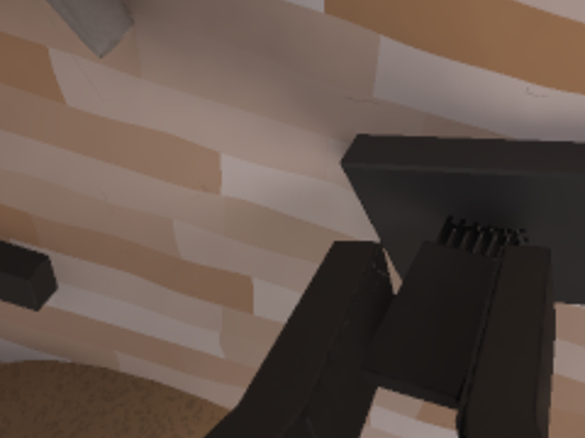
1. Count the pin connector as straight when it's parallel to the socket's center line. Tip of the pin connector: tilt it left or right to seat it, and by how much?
Left by 4°
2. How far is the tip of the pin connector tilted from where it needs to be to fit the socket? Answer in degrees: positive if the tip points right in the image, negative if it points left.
+4°
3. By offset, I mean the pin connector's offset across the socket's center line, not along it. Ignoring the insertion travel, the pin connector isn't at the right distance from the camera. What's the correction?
Move it farther from the camera.
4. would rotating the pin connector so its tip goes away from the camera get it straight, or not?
yes
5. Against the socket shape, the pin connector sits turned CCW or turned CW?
CW
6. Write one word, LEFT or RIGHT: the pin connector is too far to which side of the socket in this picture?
LEFT
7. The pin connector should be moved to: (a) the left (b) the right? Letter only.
b
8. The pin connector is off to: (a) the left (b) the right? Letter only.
a
